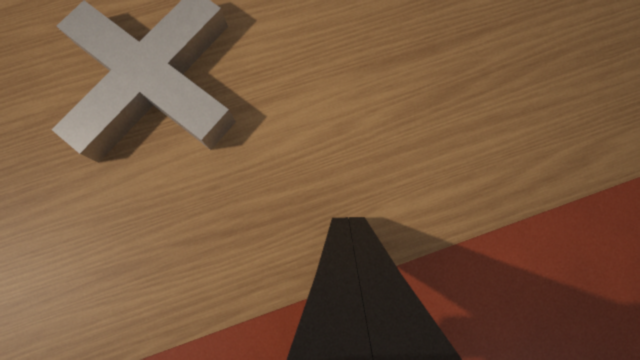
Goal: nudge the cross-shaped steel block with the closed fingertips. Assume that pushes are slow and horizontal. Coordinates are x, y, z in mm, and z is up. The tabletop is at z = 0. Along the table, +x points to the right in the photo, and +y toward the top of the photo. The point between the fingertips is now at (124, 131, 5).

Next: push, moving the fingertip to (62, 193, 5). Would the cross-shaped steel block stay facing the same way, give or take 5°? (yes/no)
no
